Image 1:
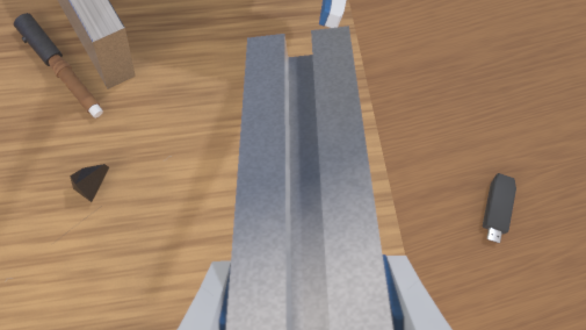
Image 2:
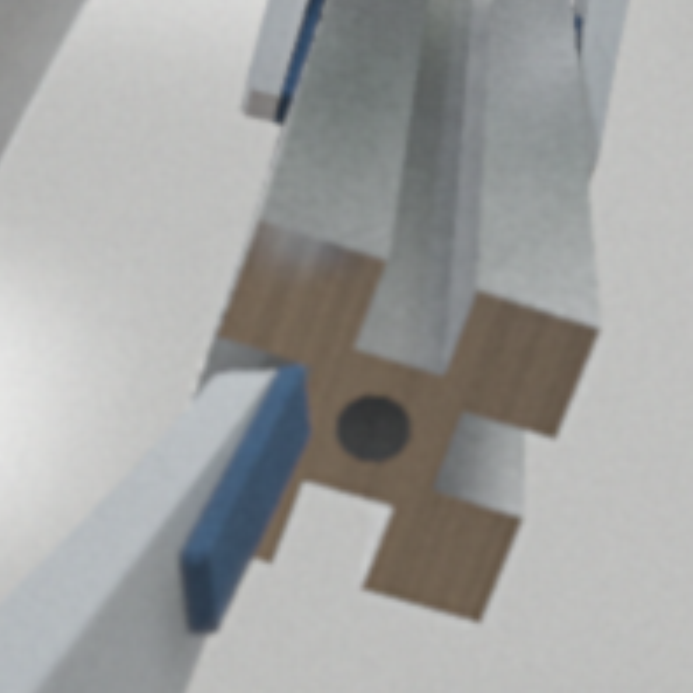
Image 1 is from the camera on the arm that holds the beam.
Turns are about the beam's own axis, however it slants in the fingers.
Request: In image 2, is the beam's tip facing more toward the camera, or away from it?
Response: toward

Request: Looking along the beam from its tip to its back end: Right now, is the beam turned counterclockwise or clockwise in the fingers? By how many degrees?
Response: 4.9 deg clockwise

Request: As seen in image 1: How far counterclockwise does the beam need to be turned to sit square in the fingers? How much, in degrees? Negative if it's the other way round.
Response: -4.9
